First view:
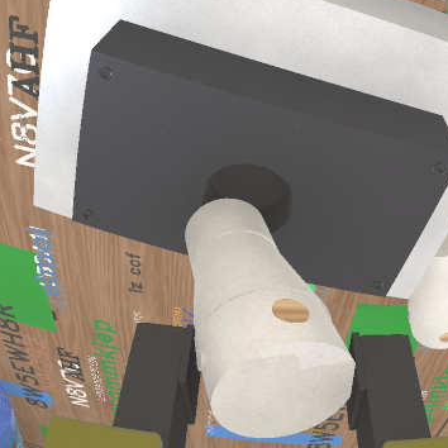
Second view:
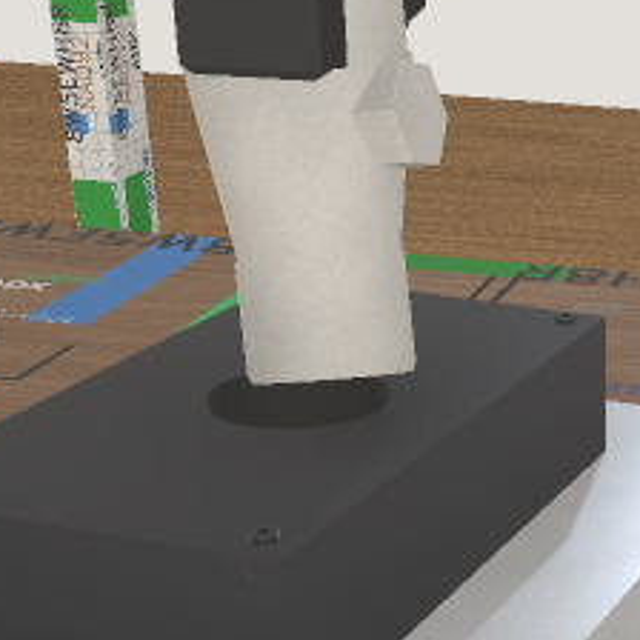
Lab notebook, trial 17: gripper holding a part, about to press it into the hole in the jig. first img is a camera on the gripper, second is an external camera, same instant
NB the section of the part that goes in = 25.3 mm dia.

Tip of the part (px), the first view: [225, 231]
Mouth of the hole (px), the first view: [247, 202]
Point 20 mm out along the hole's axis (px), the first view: [242, 245]
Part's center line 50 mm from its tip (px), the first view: [266, 345]
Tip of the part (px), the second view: [333, 377]
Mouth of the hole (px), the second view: [299, 396]
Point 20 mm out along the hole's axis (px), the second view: [290, 275]
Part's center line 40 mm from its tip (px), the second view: [304, 116]
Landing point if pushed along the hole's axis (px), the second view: [336, 413]
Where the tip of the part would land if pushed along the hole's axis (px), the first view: [227, 219]
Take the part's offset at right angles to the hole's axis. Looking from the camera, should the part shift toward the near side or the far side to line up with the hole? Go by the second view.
Far side
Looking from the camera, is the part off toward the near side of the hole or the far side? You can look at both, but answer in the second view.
Near side
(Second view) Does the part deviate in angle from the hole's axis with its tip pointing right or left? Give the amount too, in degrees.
Right, 2°
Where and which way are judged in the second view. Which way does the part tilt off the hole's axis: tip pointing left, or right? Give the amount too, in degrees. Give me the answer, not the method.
Right, 2°
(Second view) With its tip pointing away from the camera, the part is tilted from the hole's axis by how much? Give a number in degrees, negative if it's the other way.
-18
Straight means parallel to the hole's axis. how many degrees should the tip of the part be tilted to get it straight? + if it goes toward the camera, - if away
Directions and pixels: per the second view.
-18°
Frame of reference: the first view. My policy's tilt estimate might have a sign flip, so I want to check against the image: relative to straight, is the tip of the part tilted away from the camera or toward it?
The tip is tilted away from the camera.
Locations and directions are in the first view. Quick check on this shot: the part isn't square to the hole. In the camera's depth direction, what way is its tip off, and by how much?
Away from the camera, 9°
